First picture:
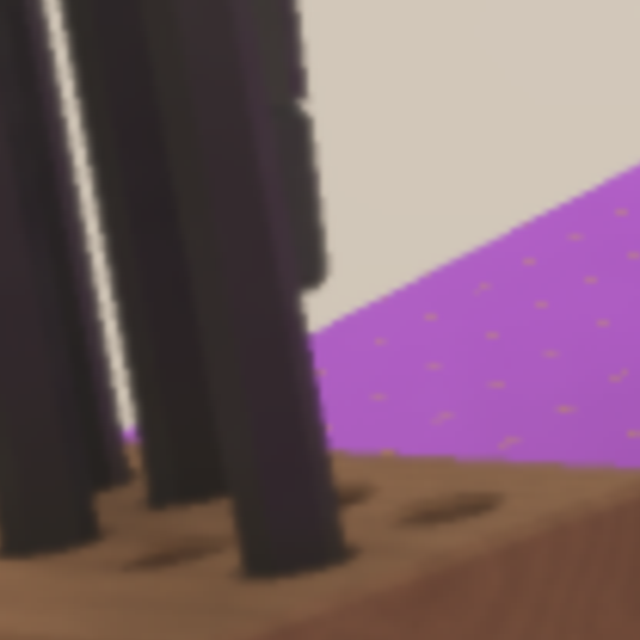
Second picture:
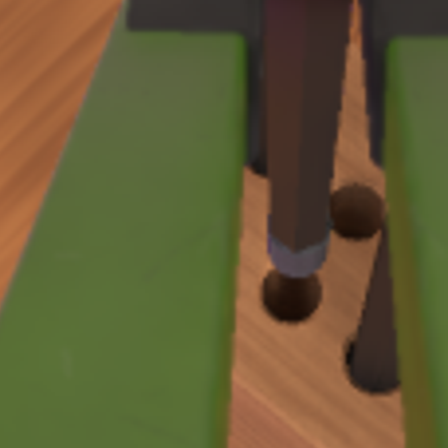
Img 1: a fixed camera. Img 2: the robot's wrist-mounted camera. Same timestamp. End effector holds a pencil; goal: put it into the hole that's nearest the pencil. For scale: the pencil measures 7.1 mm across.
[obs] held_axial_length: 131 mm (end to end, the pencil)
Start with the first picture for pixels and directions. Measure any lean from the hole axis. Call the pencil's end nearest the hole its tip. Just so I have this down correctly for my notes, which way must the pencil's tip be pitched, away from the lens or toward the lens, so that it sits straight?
Away

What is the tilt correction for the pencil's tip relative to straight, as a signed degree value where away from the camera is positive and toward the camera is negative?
+7°

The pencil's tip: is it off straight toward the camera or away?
Toward, by 7°.
